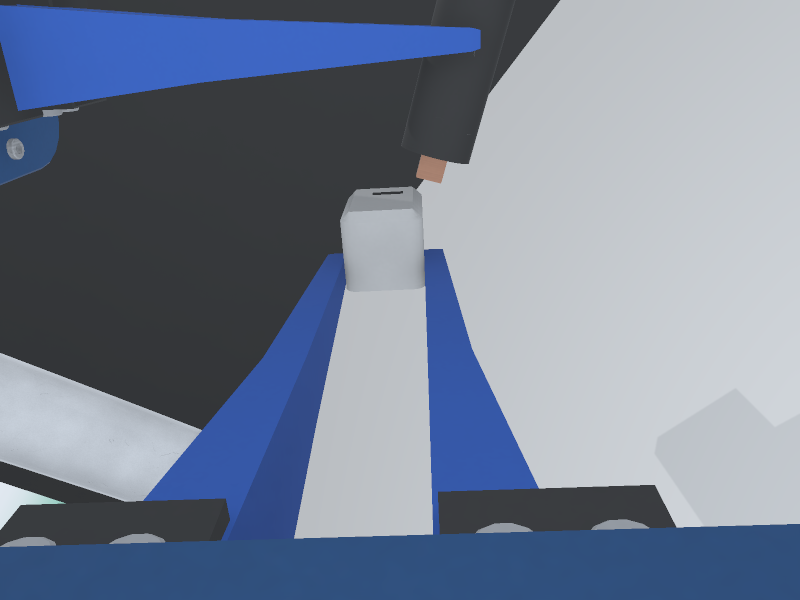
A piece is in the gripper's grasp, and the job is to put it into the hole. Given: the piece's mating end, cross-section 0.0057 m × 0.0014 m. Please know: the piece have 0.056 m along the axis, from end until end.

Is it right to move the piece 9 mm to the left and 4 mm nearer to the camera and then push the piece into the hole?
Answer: Not yet. Tilt the piece's back end 17 degrees to the left, pivoting on its leading end. Then make that move, and slide it straight in.
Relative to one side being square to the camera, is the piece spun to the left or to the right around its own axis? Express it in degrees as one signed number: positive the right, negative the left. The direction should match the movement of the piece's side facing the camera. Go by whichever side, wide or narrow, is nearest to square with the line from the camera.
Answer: 4
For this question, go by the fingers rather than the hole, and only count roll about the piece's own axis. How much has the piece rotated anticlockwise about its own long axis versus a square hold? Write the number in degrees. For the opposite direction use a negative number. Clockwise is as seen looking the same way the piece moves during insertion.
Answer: 0
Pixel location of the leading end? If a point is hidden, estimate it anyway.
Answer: x=428, y=179
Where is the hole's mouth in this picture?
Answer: x=387, y=193
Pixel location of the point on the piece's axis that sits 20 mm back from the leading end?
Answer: x=453, y=85
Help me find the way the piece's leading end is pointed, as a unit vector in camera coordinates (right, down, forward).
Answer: [-0.24, 0.90, 0.35]
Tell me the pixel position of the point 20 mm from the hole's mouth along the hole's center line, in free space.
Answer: x=381, y=94
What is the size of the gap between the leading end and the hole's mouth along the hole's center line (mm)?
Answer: 1 mm
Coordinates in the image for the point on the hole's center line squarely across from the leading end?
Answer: x=387, y=187
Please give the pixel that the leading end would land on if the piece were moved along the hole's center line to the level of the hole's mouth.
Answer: x=428, y=185
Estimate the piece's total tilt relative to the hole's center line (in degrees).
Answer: 17 degrees
